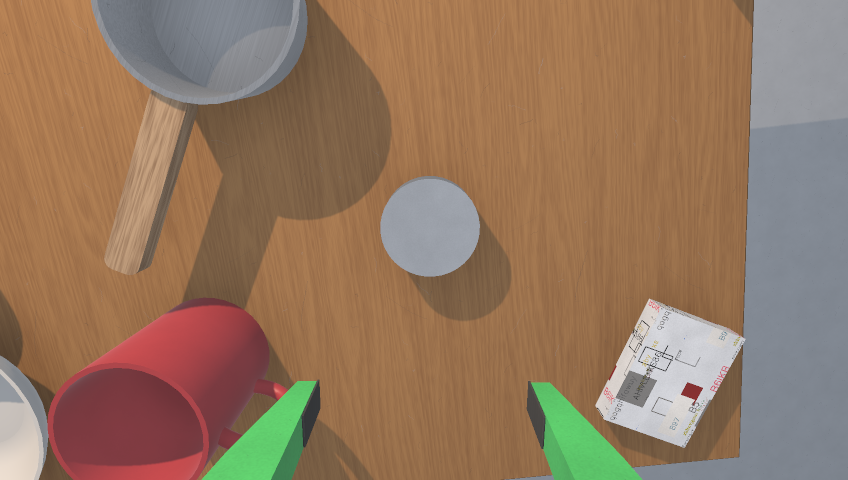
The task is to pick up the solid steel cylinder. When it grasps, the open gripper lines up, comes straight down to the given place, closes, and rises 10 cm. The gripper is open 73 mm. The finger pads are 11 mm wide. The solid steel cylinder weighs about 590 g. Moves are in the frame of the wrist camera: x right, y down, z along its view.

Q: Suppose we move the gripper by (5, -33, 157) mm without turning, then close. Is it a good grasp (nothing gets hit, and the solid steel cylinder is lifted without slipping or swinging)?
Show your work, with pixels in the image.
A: Open fingertips: (378, 271) and (484, 271)
Their height above the table: 14 mm
Way in: clear.
The fingers overlap it by 9 mm from their tips.
They meet a corner or a slope.
That's too steep for friction to hold.
Answer: No

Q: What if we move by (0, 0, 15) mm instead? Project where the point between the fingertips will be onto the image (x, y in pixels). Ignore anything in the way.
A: (423, 381)

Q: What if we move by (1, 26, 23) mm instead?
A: (427, 440)
